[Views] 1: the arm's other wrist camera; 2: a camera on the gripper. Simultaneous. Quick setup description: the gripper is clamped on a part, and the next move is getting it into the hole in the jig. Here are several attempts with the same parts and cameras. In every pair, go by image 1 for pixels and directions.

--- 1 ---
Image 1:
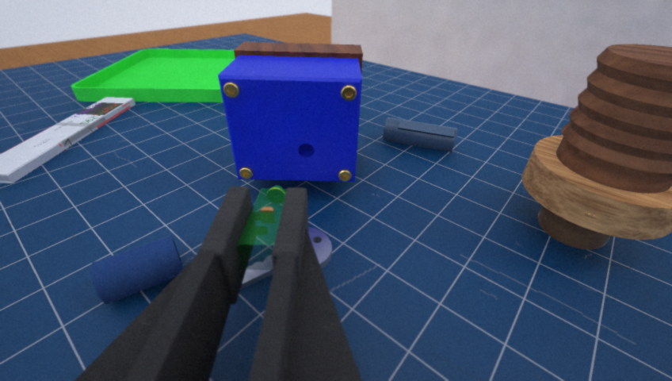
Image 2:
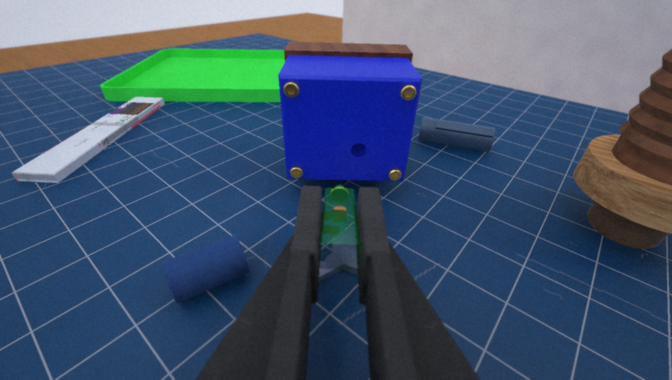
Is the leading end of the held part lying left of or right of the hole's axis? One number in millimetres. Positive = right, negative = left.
-8

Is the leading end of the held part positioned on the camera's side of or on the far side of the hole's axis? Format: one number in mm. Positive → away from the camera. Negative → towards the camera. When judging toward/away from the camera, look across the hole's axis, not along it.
+5

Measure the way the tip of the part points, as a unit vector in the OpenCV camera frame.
[0.01, -0.59, 0.81]

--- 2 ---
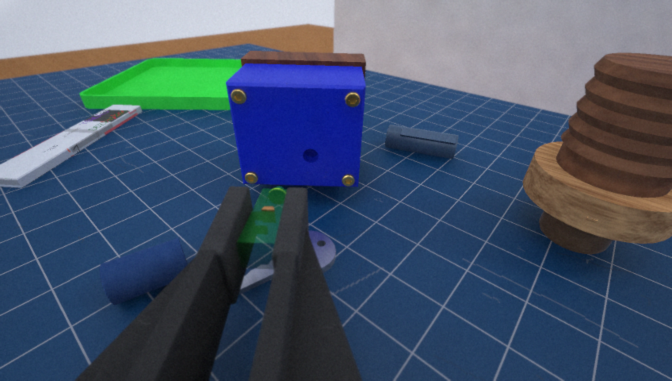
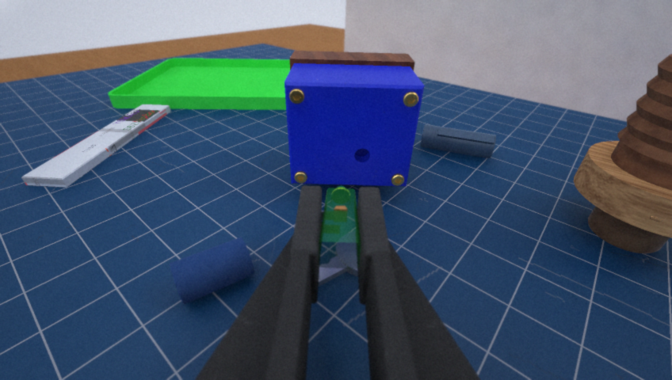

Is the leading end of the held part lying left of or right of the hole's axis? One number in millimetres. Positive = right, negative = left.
-10

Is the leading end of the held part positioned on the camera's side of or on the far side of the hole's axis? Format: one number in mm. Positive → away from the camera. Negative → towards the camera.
+3

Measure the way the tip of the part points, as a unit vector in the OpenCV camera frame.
[0.03, -0.57, 0.82]

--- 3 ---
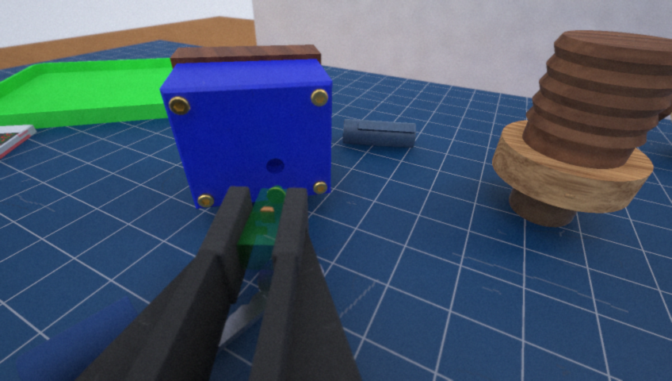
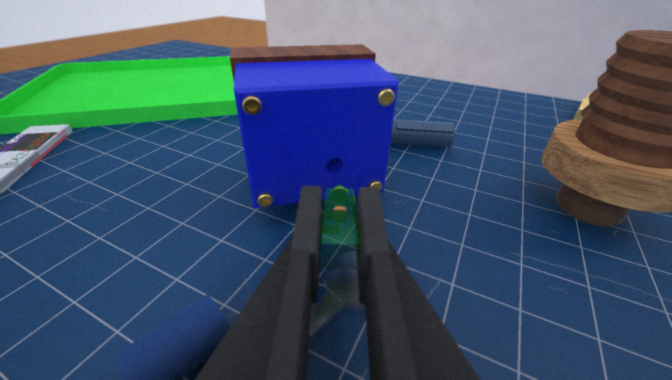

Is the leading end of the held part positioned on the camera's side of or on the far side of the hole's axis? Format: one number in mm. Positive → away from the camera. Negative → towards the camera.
+6

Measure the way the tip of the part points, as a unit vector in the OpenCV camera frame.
[0.01, -0.59, 0.81]

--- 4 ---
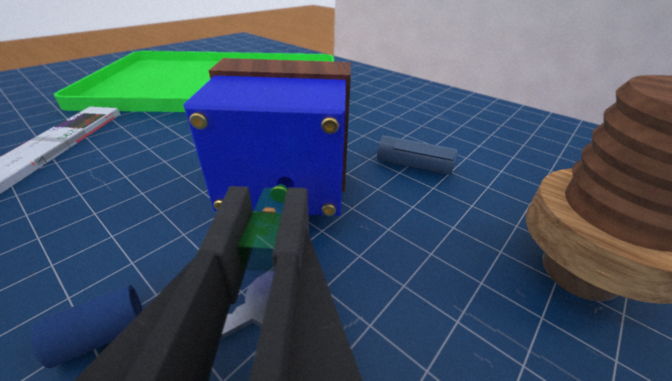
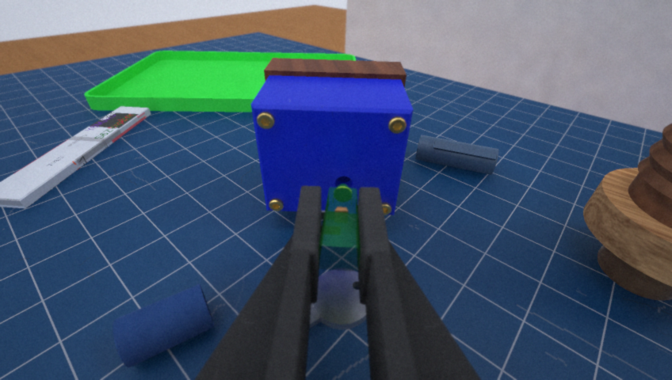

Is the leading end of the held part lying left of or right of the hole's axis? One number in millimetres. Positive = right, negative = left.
-1

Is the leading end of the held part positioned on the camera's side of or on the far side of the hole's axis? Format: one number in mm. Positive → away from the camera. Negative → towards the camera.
-3

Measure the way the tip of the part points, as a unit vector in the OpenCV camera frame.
[0.06, -0.62, 0.78]
